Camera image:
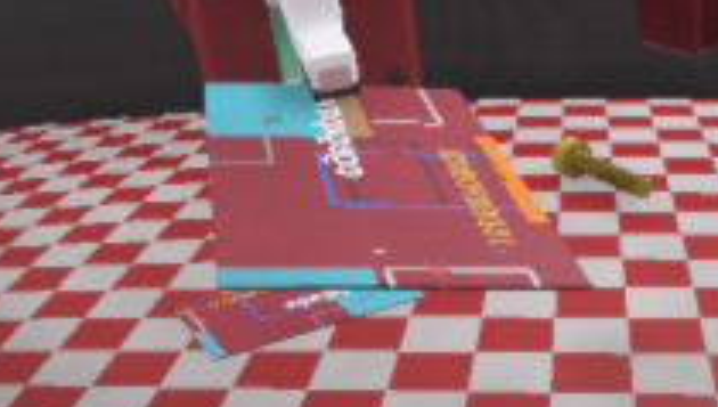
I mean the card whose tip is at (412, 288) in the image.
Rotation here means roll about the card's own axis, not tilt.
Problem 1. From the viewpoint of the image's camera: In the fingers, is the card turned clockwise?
yes
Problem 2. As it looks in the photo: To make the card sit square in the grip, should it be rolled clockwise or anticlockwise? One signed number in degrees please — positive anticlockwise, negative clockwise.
13
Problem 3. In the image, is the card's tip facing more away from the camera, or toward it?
toward
